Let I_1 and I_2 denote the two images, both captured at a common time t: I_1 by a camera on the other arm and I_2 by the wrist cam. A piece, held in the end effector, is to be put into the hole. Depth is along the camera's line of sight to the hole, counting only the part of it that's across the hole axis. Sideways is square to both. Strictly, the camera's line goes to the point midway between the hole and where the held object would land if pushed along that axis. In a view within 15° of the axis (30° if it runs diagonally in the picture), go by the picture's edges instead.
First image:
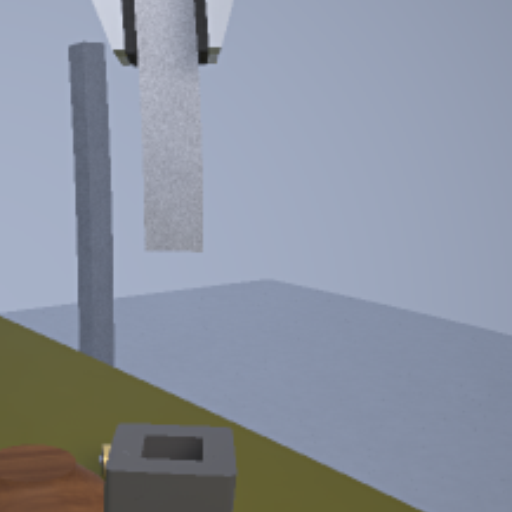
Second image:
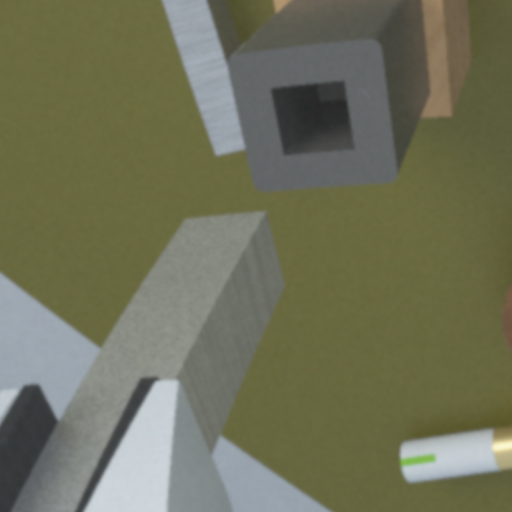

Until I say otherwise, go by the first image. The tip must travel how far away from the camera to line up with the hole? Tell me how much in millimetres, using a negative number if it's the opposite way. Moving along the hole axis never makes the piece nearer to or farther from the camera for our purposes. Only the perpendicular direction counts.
-0.3
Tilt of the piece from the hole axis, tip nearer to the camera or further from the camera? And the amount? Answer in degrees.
0°
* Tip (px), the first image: (174, 247)
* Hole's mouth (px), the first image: (172, 447)
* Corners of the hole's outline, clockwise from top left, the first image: (145, 434), (202, 437), (202, 460), (140, 458)
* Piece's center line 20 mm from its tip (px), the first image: (172, 147)
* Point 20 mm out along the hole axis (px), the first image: (176, 357)
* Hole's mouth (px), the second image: (312, 118)
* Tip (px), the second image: (235, 252)
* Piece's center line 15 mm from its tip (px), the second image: (196, 322)
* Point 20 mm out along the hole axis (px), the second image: (278, 171)
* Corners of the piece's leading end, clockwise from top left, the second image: (185, 219), (266, 211), (284, 285), (207, 291)
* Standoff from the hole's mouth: 42.4 mm
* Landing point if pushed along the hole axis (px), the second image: (316, 119)
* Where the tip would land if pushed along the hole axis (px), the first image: (170, 446)
